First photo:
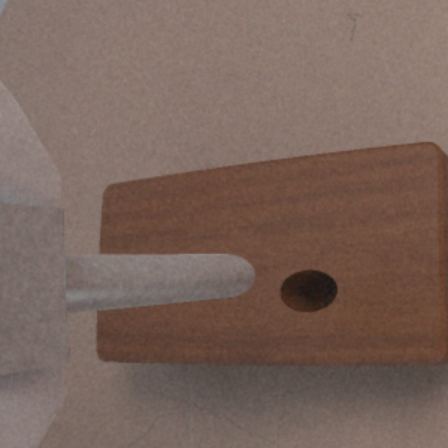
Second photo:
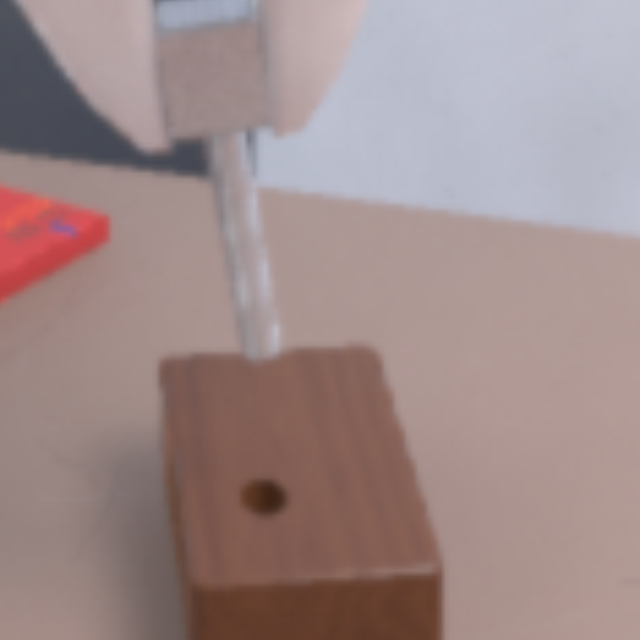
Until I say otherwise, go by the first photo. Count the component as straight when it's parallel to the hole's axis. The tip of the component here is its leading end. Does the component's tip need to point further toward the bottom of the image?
Yes
